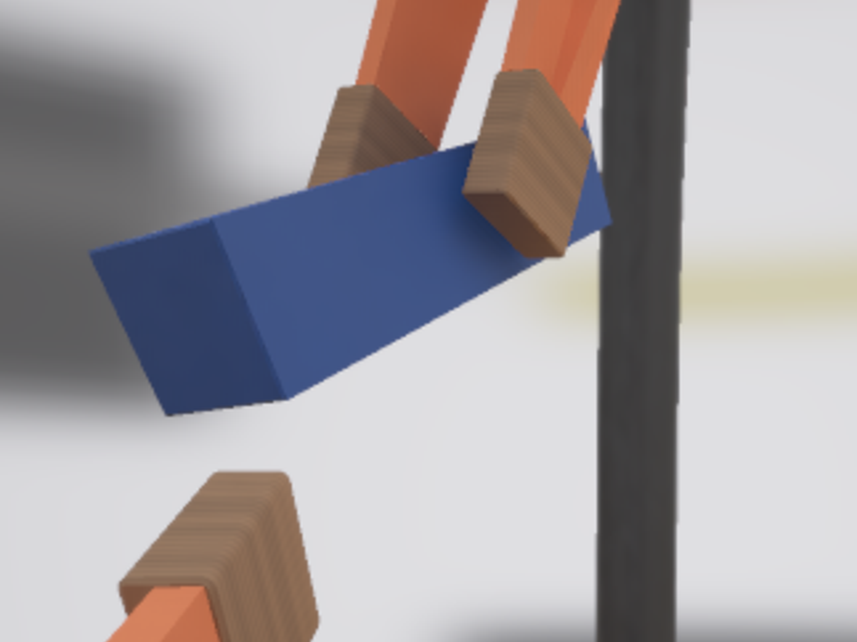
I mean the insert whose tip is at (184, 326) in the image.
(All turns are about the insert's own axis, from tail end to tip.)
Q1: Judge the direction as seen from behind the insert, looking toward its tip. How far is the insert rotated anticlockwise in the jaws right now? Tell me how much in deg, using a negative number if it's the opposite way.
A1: -9.1
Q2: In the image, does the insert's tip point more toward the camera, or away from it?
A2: toward
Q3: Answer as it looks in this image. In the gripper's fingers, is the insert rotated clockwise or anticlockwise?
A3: anticlockwise
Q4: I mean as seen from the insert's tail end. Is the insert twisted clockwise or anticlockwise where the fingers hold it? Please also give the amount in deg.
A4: clockwise, 9.1 degrees
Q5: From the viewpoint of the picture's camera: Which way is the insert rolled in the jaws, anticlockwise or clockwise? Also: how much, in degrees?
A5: anticlockwise, 9.1 degrees
